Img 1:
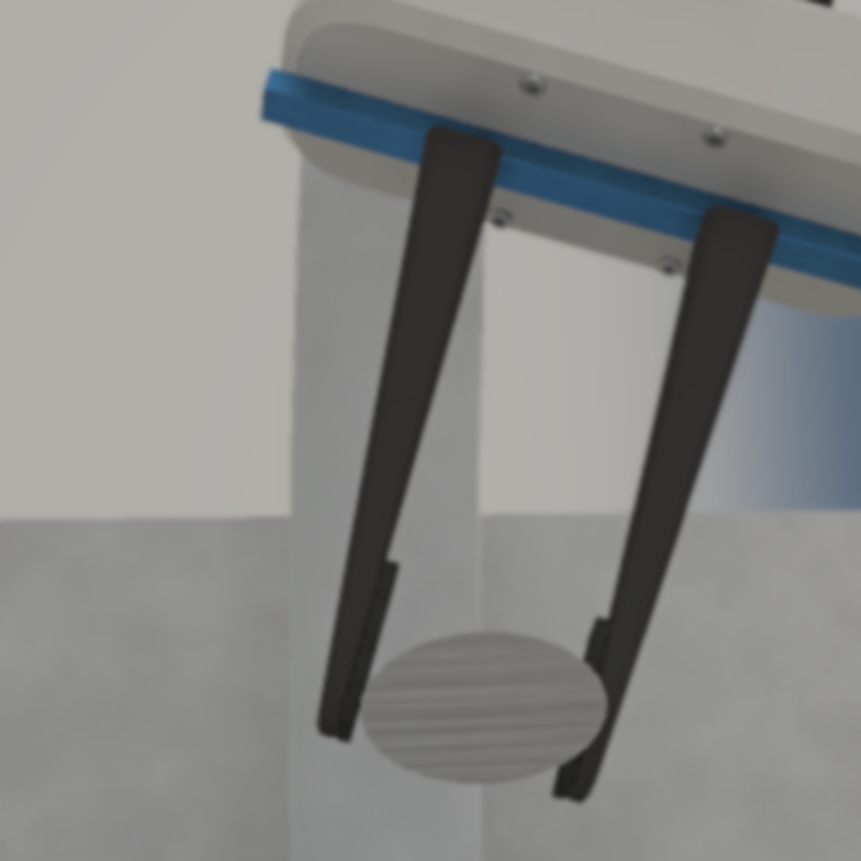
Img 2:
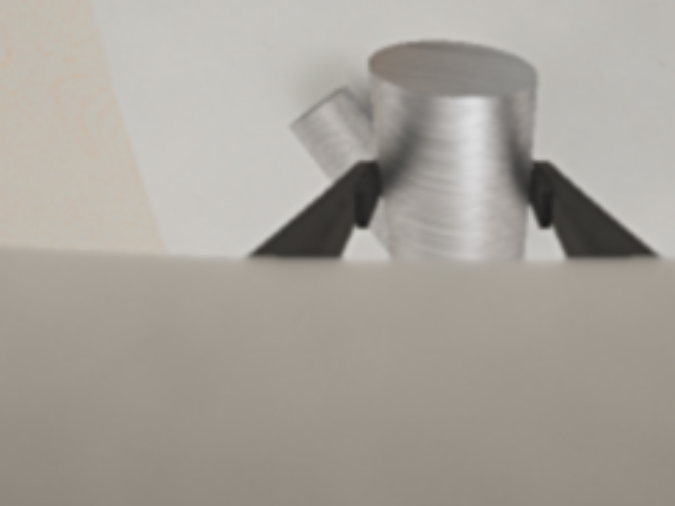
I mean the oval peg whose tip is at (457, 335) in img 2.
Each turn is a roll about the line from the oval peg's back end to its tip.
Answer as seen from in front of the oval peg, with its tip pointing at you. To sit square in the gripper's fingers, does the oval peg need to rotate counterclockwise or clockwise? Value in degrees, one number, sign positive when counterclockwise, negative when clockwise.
-17.1

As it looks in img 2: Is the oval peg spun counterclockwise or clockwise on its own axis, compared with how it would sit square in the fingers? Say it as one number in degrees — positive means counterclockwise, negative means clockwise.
-17.1

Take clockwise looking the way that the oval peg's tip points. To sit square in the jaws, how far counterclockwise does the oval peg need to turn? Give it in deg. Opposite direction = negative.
17.1

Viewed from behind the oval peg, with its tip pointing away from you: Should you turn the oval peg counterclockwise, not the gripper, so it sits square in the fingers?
Yes
